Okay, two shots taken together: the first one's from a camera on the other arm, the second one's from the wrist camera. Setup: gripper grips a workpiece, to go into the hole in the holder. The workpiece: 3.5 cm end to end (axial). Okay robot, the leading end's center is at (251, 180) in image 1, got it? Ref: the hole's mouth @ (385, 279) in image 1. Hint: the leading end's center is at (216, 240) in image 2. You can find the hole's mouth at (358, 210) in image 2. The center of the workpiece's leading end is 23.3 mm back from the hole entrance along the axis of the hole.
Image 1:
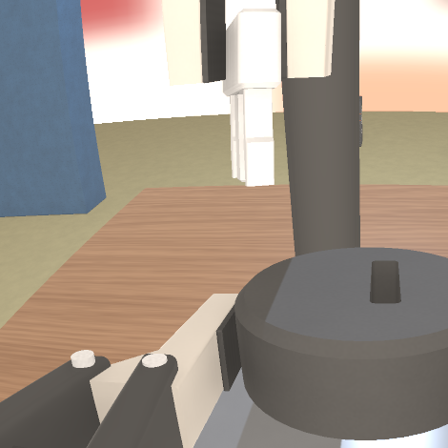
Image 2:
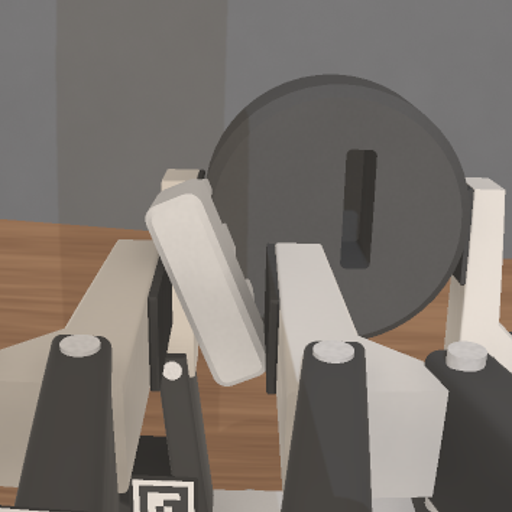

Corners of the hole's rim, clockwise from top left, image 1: (371, 260), (398, 260), (401, 303), (369, 303)
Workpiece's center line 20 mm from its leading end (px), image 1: (249, 90)
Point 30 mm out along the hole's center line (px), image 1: (385, 148)
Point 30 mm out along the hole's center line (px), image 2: (379, 256)
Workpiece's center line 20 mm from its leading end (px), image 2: (212, 268)
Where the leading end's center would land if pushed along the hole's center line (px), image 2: (220, 206)
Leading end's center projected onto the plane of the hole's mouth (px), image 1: (258, 279)
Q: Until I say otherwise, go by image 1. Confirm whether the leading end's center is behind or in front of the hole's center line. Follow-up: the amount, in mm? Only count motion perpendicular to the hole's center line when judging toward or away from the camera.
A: Behind, 4 mm
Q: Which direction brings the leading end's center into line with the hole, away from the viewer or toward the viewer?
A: Toward
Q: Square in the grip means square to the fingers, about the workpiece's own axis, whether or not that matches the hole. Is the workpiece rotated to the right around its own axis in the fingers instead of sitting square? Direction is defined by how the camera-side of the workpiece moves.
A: Yes
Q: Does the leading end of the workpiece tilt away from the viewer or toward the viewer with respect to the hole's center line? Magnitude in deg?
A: Toward, 5°
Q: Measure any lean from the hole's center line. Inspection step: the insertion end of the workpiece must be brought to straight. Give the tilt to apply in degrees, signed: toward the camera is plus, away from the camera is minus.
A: -5°
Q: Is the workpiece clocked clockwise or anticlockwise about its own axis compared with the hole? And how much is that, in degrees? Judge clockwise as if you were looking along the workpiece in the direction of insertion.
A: Anticlockwise, 23°
